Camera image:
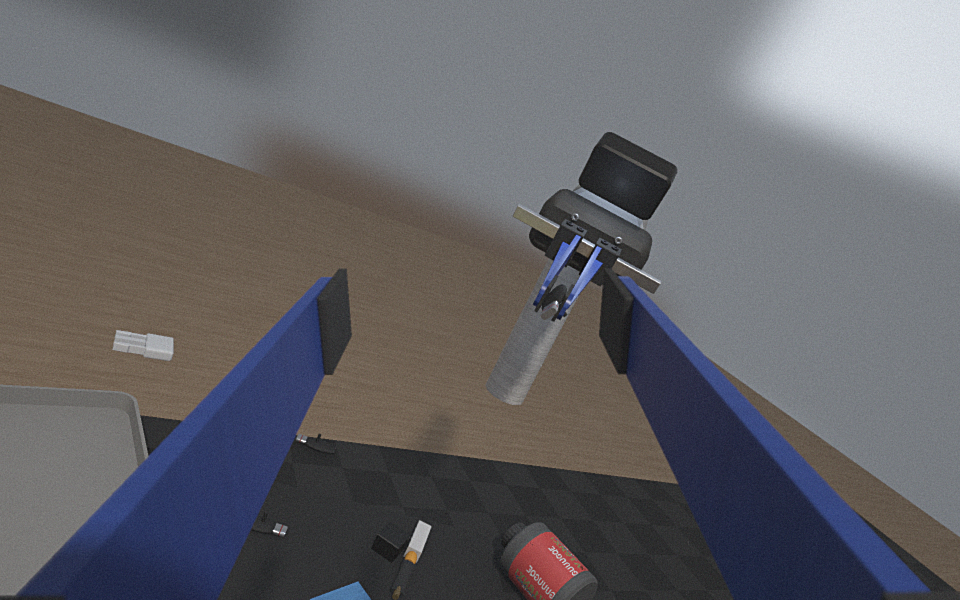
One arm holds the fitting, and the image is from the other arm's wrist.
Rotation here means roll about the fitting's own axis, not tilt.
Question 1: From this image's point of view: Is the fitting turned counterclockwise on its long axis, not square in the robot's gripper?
No
